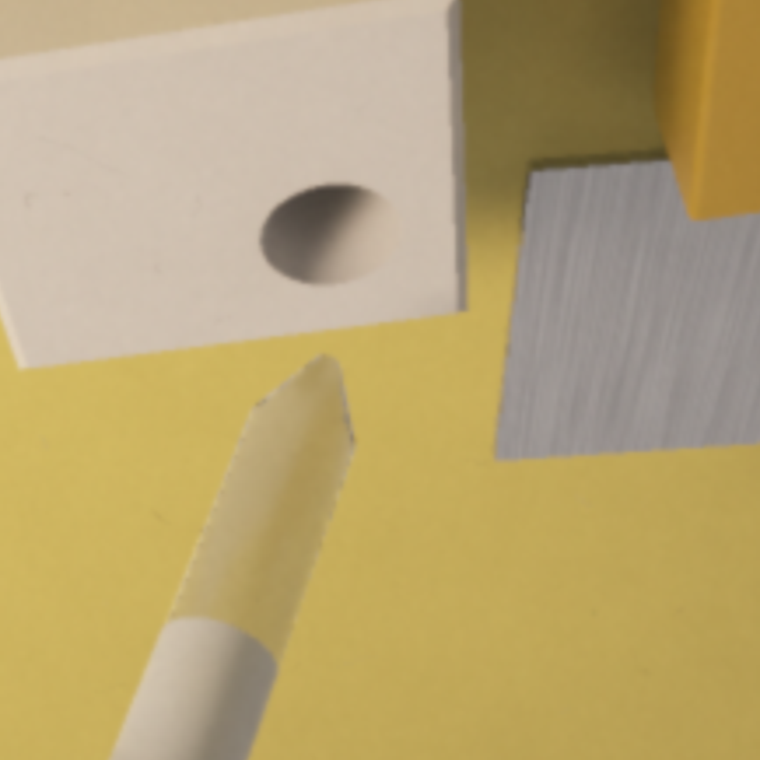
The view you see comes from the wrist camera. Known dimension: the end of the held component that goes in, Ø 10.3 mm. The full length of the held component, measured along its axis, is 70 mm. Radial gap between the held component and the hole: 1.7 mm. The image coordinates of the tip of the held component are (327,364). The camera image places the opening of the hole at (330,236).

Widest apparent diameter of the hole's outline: 142 px
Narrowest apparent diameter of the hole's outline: 100 px
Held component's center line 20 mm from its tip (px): (268,522)
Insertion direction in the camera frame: [0.00, -0.78, 0.63]
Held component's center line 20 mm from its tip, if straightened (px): (347,532)
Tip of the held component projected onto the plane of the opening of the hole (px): (318,285)

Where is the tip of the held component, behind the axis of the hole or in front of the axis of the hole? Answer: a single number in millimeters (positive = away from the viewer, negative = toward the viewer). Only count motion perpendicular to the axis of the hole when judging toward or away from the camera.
7

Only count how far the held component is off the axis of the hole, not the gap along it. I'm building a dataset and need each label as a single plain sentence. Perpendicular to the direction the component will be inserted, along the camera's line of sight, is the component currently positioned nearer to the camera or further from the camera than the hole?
It is positioned further from the camera.

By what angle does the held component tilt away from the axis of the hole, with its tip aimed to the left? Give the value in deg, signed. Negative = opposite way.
-20

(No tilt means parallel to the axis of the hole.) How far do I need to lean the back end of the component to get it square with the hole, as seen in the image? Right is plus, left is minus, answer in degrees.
20°
